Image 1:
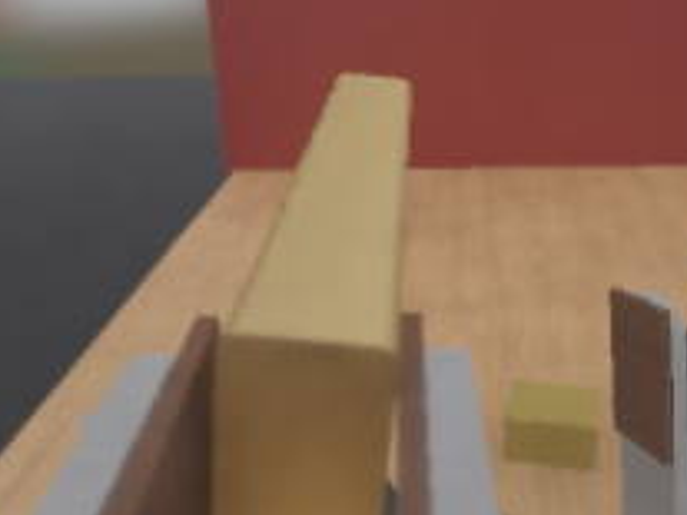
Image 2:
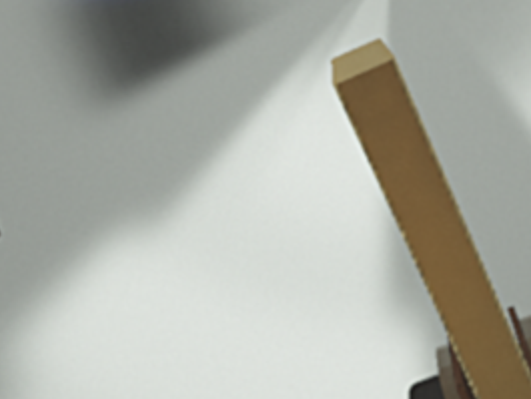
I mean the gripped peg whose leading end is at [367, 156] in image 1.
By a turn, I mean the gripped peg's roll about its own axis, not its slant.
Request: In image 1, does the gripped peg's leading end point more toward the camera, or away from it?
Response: Away

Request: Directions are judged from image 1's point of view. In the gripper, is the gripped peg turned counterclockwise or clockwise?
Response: Clockwise

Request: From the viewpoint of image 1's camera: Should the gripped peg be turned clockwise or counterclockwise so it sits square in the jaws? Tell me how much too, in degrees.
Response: Counterclockwise, 7 deg

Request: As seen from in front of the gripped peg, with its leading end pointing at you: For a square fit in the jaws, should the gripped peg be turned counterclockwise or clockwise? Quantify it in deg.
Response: Clockwise, 7 deg

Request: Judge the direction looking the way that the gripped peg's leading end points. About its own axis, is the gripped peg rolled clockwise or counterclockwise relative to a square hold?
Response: Clockwise
